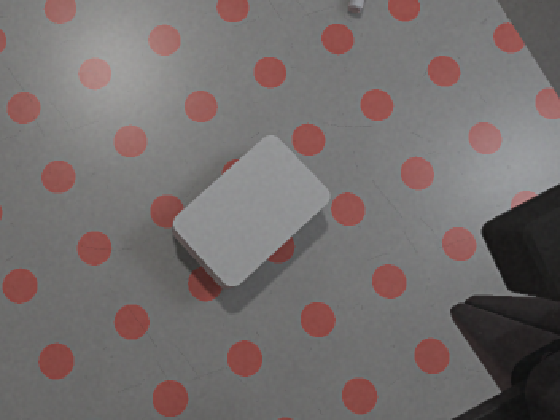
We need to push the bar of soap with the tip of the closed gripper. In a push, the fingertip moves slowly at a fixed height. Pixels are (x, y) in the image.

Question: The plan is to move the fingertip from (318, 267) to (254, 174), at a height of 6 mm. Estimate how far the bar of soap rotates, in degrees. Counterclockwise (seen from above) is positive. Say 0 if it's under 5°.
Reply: 42
